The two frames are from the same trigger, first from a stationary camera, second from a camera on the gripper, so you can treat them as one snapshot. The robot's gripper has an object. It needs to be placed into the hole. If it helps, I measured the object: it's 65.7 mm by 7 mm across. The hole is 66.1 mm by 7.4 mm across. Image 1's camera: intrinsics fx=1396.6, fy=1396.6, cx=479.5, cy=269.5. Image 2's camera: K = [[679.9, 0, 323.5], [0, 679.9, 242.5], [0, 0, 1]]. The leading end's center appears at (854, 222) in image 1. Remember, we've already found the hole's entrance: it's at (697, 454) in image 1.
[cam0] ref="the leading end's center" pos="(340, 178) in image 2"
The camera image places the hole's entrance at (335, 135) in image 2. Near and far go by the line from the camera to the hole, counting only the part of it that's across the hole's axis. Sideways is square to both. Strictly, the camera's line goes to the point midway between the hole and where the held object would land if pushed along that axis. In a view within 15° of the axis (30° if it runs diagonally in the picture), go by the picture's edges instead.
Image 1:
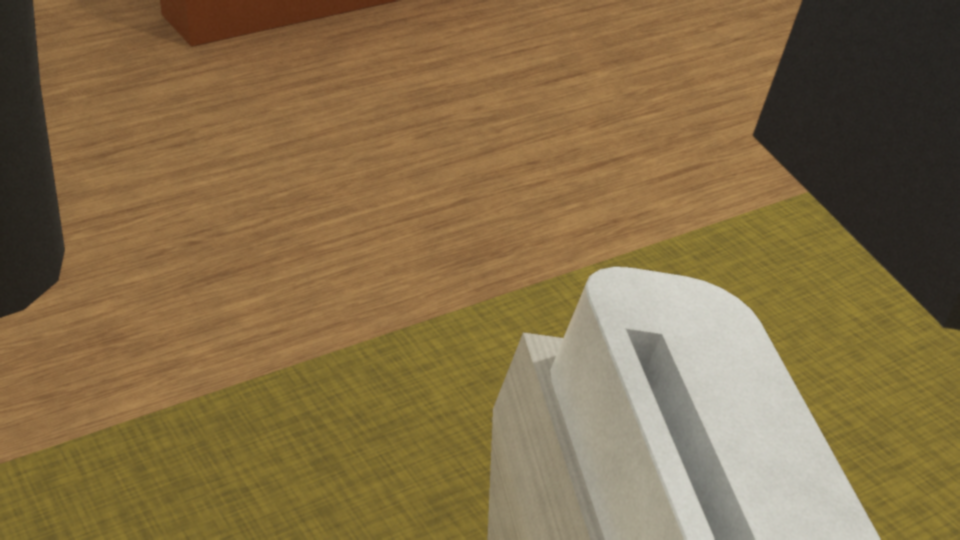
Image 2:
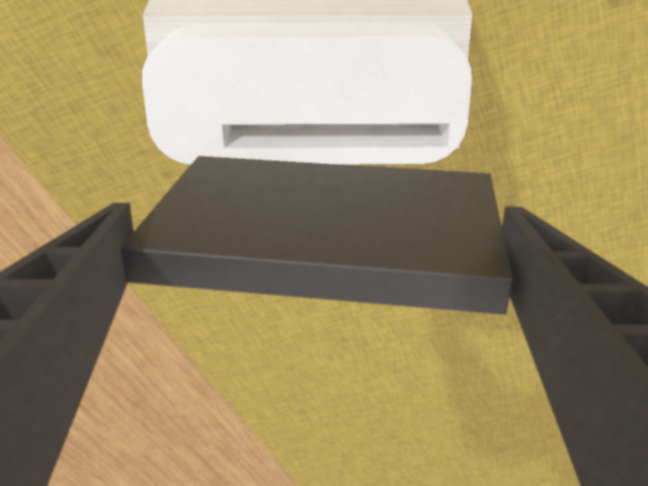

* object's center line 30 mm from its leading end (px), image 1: (933, 30)
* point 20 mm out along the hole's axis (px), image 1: (745, 360)
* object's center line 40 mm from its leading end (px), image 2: (314, 265)
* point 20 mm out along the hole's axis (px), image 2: (337, 160)
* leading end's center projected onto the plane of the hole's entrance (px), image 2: (336, 115)
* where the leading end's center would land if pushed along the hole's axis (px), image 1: (731, 458)
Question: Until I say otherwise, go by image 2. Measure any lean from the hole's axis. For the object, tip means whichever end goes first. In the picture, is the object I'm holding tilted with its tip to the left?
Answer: No
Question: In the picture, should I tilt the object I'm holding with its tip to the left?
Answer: Yes
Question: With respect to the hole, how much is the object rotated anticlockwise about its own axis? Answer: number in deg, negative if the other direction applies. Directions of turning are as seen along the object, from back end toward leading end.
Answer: -1
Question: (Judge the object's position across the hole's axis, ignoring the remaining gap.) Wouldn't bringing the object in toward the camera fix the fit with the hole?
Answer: No
